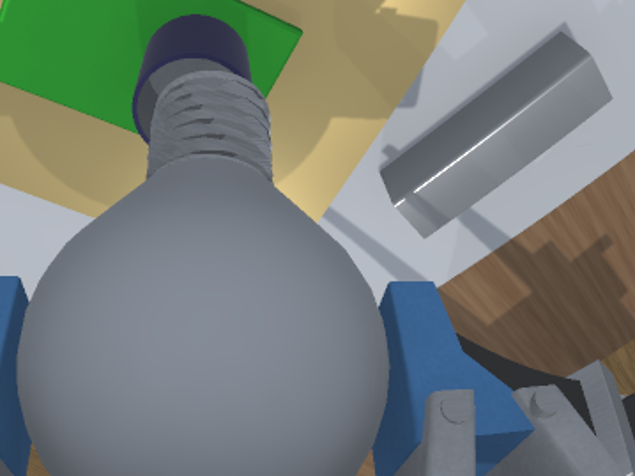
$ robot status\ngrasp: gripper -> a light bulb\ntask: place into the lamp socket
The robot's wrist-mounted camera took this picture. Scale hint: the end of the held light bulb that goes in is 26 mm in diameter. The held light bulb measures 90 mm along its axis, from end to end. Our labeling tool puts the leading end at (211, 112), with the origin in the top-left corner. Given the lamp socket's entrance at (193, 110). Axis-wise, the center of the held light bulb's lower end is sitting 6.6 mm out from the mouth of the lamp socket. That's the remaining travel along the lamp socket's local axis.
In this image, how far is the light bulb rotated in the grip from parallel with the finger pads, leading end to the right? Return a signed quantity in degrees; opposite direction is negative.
1
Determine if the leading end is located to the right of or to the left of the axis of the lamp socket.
Right
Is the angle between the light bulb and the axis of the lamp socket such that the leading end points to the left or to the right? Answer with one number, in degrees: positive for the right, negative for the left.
1
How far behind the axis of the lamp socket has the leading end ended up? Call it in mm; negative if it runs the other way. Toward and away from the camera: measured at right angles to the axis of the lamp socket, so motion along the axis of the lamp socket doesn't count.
-3
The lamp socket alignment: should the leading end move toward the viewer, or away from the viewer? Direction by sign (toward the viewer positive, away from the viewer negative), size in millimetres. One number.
-3
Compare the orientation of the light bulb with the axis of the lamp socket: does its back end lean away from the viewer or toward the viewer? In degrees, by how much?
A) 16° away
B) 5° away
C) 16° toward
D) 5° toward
A
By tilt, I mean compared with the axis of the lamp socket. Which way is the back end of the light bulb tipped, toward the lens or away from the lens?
Away from the lens
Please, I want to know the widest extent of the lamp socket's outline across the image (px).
113
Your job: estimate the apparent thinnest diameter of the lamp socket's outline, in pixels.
100
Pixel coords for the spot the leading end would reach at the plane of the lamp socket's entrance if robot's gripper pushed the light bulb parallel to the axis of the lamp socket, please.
(211, 99)
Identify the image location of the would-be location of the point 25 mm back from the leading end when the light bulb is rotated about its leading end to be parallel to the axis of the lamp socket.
(212, 172)
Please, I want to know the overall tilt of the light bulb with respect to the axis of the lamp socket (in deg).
16
